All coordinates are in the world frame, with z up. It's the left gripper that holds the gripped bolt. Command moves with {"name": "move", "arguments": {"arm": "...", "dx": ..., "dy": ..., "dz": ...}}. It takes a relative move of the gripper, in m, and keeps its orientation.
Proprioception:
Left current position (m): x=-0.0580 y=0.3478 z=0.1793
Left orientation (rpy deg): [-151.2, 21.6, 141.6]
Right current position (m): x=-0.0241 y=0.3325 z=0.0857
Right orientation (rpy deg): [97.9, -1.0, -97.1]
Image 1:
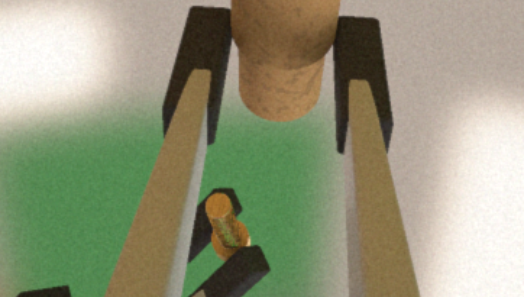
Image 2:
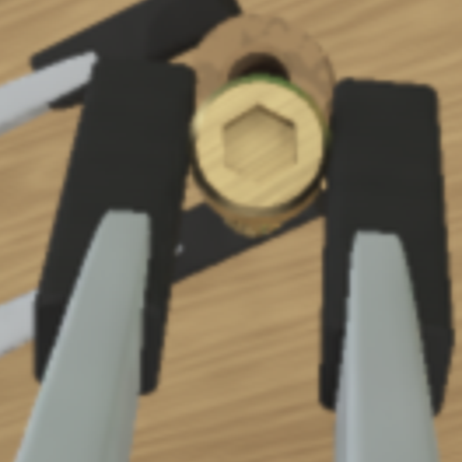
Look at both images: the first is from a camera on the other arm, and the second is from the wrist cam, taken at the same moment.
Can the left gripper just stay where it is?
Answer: {"name": "move", "arguments": {"arm": "left", "dx": 0.0000, "dy": 0.0000, "dz": 0.0000}}
